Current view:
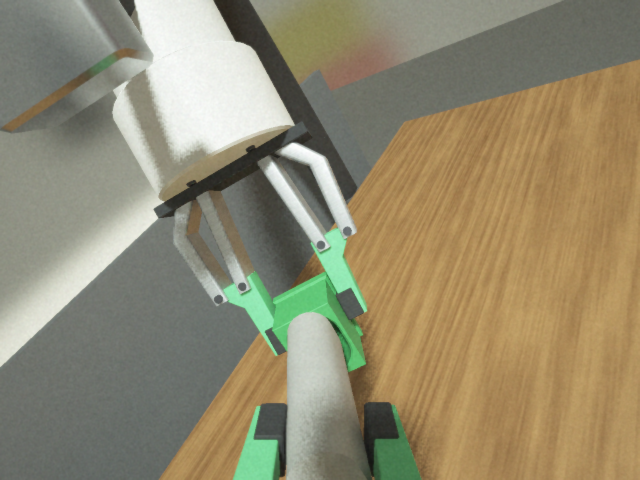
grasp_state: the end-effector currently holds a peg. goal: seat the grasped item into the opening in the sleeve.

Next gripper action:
Swing the peg's back end 3° left, pivoting on its tip. Shift the peg 2.5 mm right and 5.3 mm away from the camera. Then guide it straight in.
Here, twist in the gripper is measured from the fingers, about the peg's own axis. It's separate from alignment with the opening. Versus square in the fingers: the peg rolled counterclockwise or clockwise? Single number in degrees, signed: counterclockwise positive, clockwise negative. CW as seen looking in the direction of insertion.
26
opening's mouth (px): (320, 348)
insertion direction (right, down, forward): [-0.03, -0.33, 0.94]
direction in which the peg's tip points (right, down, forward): [-0.08, -0.31, 0.95]
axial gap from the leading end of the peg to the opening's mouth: 0.8 mm
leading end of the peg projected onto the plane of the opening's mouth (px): (314, 339)
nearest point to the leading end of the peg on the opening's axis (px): (320, 349)
